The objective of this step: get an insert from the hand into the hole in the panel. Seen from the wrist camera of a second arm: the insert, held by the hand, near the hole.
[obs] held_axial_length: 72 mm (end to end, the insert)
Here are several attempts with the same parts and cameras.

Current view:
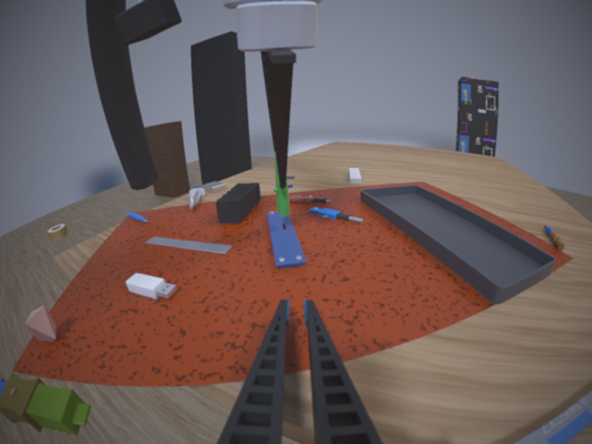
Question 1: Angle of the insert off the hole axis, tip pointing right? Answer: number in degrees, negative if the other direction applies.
0

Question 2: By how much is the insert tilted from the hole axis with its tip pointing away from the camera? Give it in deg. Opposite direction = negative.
20
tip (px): [283, 214]
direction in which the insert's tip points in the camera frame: [0.01, 0.73, 0.69]

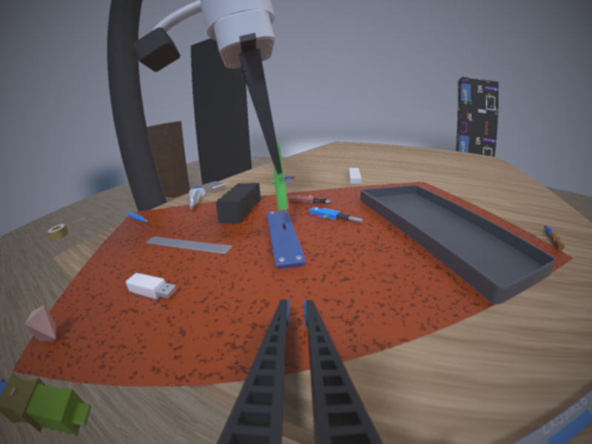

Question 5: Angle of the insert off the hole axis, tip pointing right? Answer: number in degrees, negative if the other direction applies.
3

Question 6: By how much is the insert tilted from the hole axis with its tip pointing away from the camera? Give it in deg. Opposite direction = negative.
-1
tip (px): [283, 212]
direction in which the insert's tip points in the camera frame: [0.09, 0.92, 0.37]

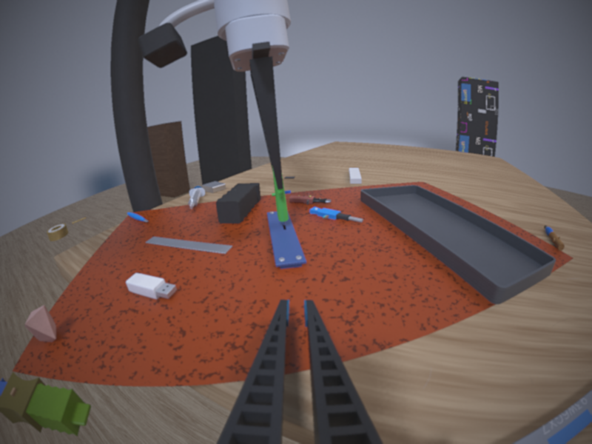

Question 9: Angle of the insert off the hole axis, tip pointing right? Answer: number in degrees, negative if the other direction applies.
3

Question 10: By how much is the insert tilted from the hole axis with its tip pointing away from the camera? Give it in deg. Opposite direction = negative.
13
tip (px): [283, 220]
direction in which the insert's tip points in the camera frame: [0.07, 0.81, 0.59]
